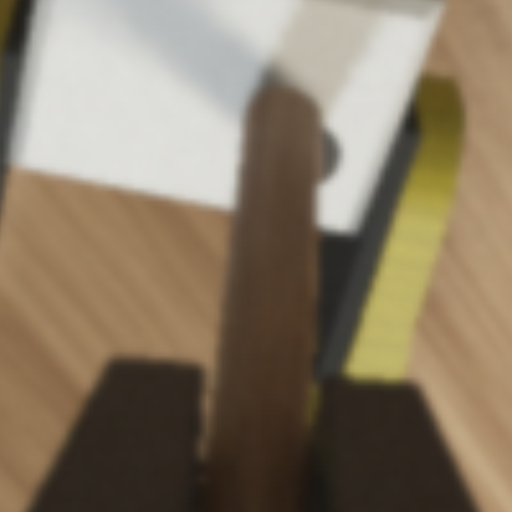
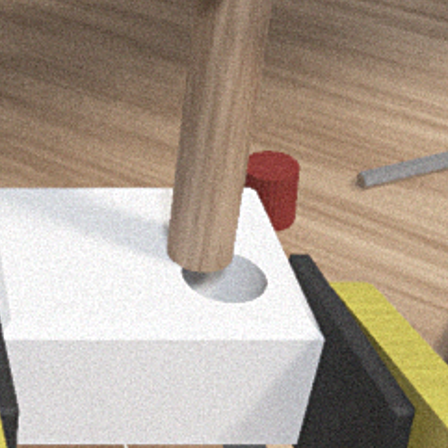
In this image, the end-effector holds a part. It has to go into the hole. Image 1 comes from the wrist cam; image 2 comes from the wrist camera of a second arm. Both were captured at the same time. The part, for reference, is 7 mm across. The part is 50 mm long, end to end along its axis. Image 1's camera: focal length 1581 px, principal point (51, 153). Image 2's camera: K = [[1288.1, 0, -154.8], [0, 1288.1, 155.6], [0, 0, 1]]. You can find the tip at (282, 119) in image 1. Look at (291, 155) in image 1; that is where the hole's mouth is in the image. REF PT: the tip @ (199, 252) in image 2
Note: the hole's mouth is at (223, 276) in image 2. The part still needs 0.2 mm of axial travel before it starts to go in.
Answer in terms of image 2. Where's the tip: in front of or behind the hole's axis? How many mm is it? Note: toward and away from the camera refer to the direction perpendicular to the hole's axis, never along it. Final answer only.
3.0 mm behind
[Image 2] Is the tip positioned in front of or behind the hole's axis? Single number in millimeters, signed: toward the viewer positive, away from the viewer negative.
-3.0
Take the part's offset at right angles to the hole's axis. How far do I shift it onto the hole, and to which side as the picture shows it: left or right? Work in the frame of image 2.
2.9 mm to the right
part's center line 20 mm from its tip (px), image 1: (270, 276)
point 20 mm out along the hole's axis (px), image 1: (290, 316)
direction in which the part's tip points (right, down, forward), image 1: [0.16, -0.61, 0.77]
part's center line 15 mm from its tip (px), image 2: (215, 133)
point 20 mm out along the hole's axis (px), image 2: (257, 112)
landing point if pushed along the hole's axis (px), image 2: (199, 253)
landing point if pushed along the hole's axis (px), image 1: (283, 117)
